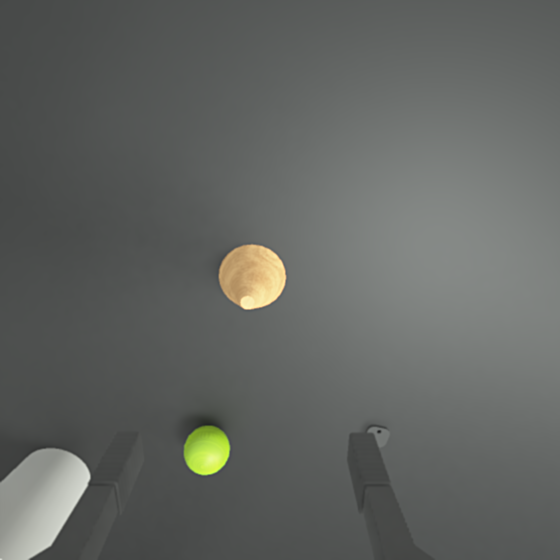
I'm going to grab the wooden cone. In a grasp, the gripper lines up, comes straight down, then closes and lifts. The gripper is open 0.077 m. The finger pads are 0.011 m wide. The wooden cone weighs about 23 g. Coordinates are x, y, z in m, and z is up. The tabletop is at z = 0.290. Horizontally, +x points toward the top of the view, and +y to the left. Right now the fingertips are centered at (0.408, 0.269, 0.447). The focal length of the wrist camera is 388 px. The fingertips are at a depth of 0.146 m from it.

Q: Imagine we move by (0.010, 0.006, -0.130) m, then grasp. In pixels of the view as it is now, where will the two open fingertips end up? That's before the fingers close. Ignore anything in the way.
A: (193, 295) and (306, 296)

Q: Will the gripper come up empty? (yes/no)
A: no

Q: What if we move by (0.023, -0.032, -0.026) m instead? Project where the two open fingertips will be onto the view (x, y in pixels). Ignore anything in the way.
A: (232, 357) and (414, 358)

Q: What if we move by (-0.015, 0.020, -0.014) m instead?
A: (110, 450) and (292, 450)
